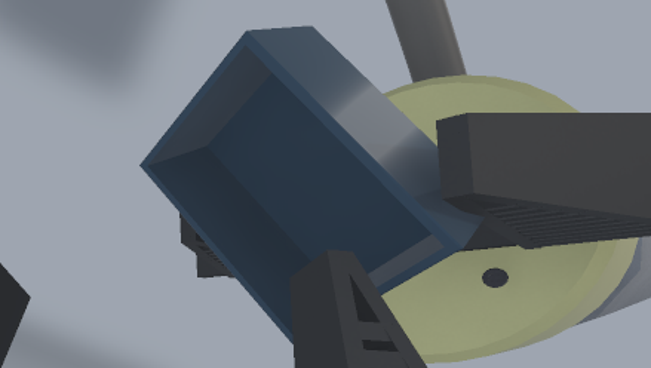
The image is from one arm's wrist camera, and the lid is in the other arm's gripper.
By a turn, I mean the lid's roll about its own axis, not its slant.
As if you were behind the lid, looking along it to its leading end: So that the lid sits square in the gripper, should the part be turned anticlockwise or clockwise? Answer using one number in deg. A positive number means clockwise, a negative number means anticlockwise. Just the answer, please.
-29

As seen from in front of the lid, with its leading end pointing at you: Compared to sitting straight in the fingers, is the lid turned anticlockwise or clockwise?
anticlockwise

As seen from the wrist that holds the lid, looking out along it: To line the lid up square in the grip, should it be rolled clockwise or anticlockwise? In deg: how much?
anticlockwise, 29 degrees
